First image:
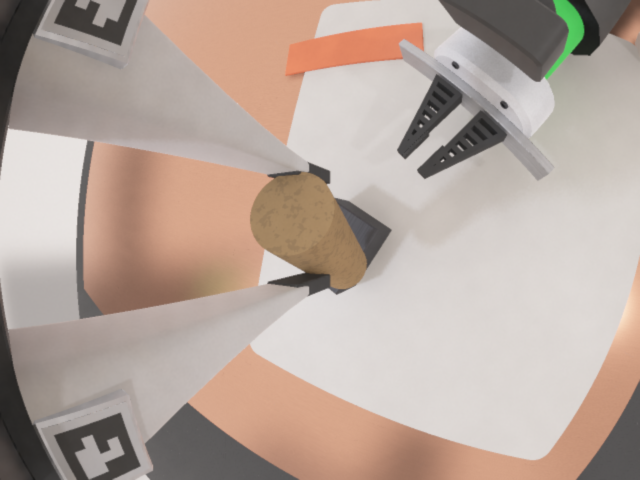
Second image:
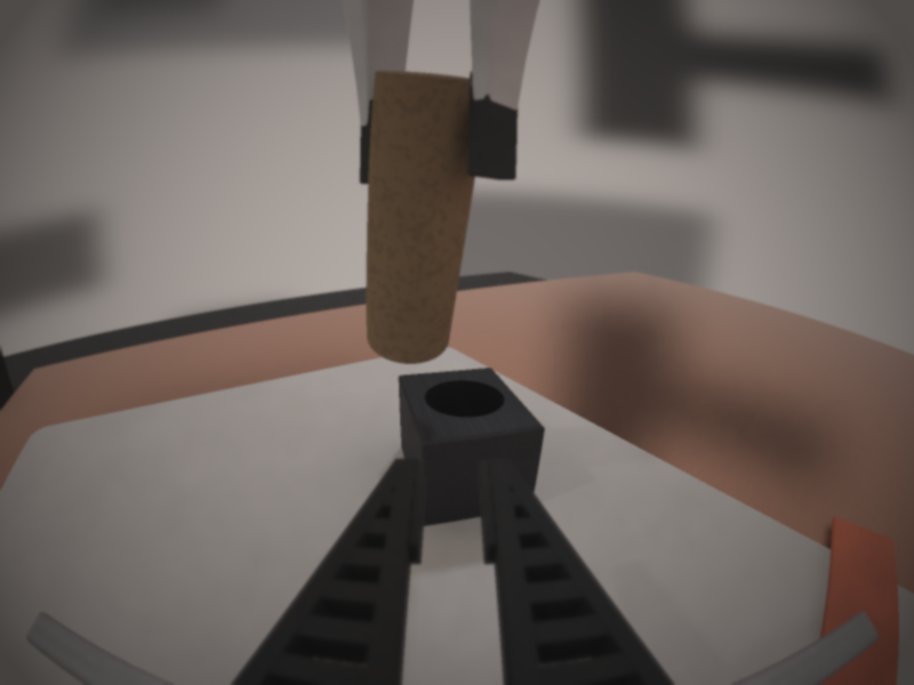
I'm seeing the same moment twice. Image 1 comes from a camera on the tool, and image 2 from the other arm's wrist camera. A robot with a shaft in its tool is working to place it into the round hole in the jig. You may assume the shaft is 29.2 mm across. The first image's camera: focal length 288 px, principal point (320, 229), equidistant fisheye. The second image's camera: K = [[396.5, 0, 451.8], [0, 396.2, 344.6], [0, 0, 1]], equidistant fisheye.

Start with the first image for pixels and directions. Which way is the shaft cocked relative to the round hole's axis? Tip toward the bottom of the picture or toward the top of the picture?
Down
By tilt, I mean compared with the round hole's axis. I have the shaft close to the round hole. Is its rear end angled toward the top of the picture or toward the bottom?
Top
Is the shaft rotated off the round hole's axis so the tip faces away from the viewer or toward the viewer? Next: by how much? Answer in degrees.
15.2° away
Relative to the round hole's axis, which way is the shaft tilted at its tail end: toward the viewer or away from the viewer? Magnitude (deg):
15.2° toward
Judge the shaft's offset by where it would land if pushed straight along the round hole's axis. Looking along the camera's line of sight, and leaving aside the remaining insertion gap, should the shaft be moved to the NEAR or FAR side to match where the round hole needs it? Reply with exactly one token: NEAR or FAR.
FAR
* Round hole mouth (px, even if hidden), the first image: (331, 245)
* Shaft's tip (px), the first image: (342, 264)
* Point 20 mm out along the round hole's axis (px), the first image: (317, 247)
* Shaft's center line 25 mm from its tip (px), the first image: (332, 255)
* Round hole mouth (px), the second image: (464, 397)
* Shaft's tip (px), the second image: (408, 335)
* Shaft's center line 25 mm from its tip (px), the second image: (412, 274)
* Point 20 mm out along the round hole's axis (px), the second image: (466, 350)
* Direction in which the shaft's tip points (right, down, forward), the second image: [-0.13, 0.75, 0.65]
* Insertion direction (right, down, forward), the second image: [-0.02, 0.94, 0.34]
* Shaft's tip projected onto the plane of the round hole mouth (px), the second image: (409, 407)
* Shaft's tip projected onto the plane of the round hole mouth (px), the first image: (359, 260)
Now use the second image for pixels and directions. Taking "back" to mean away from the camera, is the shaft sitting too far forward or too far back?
too far forward
